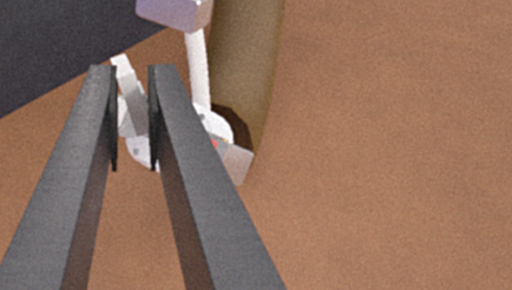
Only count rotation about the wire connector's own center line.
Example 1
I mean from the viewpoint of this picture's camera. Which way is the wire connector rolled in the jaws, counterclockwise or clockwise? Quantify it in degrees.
Counterclockwise, 15.6°

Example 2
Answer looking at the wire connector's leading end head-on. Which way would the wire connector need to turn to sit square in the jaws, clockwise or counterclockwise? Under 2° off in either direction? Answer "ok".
Counterclockwise

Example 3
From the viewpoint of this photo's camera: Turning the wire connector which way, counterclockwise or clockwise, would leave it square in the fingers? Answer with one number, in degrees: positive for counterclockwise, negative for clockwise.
-15.6

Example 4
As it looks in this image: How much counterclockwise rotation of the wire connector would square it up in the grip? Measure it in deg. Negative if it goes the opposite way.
-15.6

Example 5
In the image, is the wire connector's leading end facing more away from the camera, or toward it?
Away
